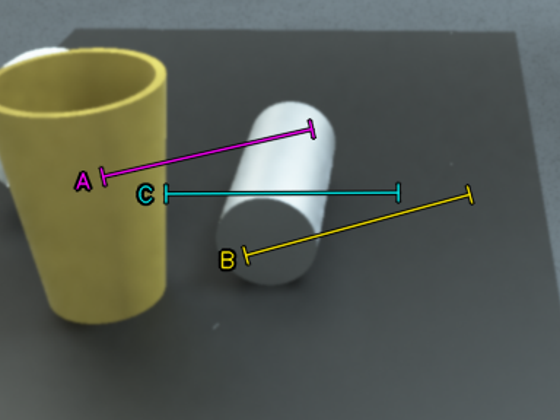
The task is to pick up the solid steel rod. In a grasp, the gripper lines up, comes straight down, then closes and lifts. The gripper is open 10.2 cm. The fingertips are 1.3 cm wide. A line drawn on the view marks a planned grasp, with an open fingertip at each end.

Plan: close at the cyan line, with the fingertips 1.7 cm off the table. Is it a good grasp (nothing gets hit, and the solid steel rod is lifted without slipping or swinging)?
Yes
